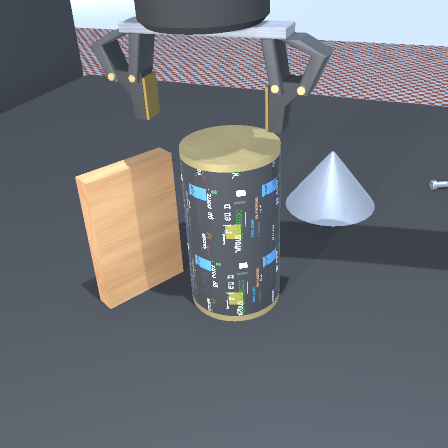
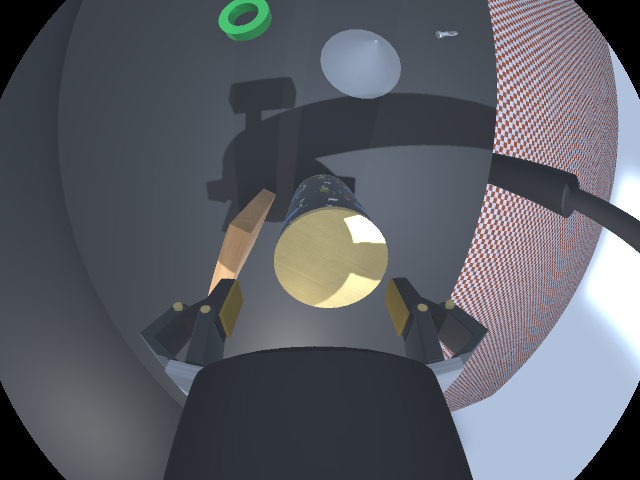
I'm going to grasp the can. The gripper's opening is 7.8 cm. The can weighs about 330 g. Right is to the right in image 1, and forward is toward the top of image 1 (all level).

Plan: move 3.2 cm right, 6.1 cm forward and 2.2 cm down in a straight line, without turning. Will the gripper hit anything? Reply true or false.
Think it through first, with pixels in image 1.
Path of the gripper's tip: (209, 121) to (255, 118)
Height above the table: 13.8 cm to 11.6 cm
Nothing is in the way.
Answer: false
